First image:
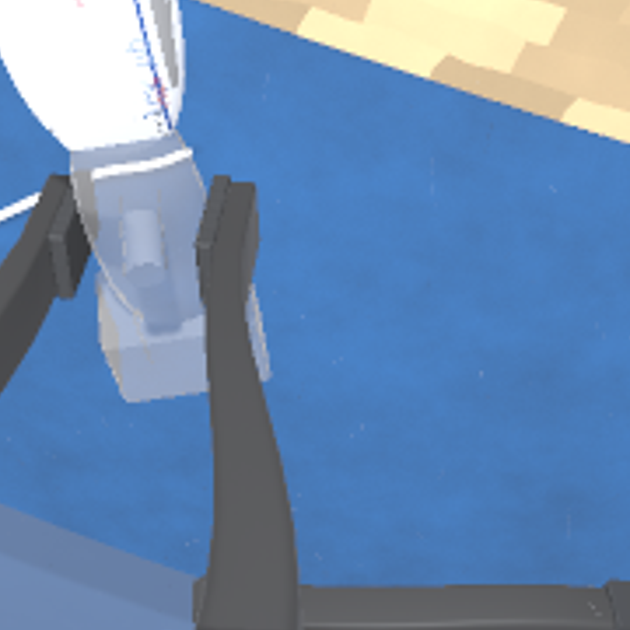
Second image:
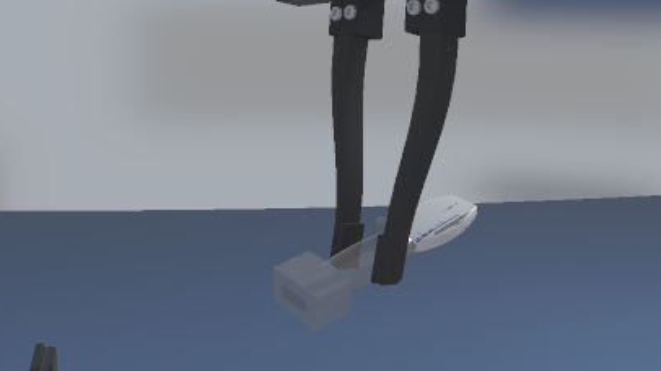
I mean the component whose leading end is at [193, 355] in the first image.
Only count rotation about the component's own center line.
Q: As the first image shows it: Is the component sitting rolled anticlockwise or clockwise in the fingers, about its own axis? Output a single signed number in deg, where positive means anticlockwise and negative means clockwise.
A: 13
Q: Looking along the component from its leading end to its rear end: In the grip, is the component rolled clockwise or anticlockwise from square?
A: Clockwise
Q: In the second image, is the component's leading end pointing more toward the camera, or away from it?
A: Toward
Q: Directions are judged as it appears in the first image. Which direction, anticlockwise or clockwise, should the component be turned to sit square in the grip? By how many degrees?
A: Clockwise, 13 degrees
